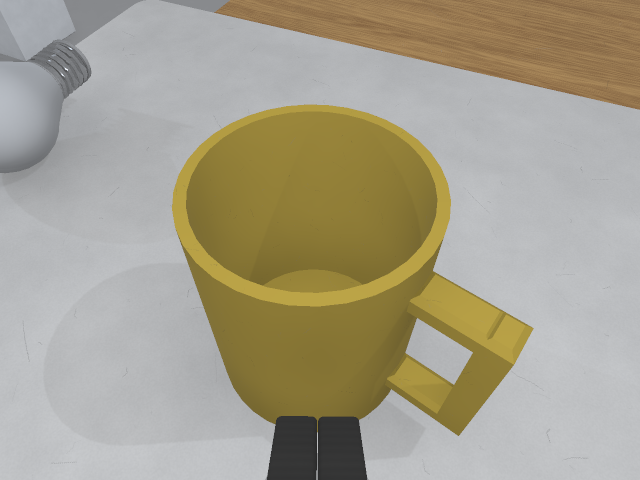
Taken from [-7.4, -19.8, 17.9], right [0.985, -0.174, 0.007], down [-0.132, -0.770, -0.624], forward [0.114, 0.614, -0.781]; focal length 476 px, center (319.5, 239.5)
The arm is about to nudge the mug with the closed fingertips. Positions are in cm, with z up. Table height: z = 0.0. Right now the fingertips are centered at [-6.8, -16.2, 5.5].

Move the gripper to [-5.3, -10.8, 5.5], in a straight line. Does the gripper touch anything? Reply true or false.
true

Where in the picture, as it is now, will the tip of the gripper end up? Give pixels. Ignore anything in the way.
[332, 255]

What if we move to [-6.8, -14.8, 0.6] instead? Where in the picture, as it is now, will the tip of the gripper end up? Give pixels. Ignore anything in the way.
[310, 435]

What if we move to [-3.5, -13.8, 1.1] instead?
[394, 388]

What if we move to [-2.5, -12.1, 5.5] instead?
[428, 276]

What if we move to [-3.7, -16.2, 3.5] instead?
[418, 434]

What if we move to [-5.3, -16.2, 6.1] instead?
[374, 417]

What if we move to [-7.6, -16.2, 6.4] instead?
[280, 428]
